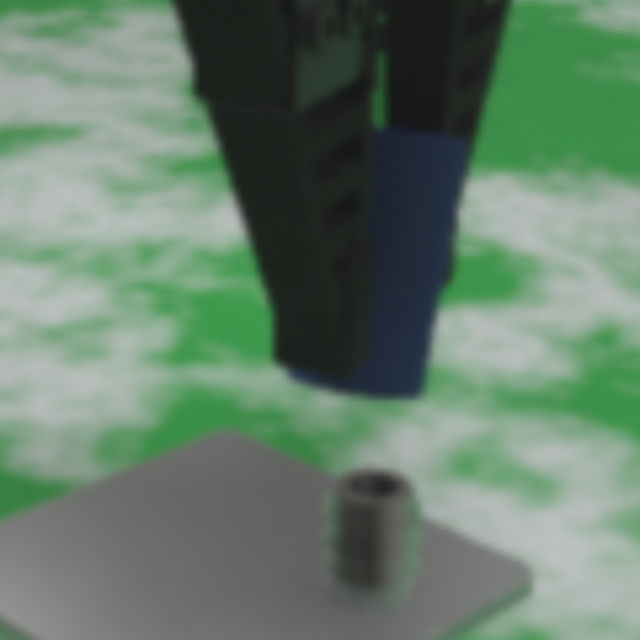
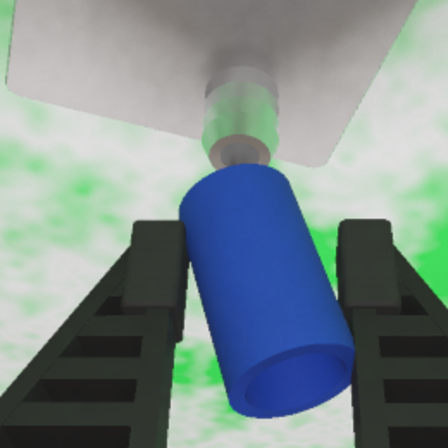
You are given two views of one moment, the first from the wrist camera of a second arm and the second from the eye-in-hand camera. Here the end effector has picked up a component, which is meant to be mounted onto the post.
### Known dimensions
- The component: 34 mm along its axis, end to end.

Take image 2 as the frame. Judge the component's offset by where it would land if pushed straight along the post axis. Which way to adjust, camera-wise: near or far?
Far.
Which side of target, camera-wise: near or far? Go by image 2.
Near.
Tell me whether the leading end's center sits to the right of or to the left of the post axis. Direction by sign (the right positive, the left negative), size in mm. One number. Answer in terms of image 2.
-0.4
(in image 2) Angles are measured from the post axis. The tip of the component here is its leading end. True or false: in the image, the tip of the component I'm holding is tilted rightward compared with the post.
False
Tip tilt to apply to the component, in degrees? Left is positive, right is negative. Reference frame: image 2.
-16.0°
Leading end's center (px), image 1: (353, 384)
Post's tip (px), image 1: (374, 485)
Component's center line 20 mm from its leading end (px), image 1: (377, 238)
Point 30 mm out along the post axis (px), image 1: (384, 284)
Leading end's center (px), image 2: (235, 204)
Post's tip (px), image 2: (239, 156)
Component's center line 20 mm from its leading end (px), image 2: (268, 301)
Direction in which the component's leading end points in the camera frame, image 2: [-0.26, -0.75, 0.61]
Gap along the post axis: 14.9 mm
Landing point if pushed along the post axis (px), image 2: (237, 141)
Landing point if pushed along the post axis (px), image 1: (349, 480)
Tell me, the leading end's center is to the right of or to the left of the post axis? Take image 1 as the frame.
Left
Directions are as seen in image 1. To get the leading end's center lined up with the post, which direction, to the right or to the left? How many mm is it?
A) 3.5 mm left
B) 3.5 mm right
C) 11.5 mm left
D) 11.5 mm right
B
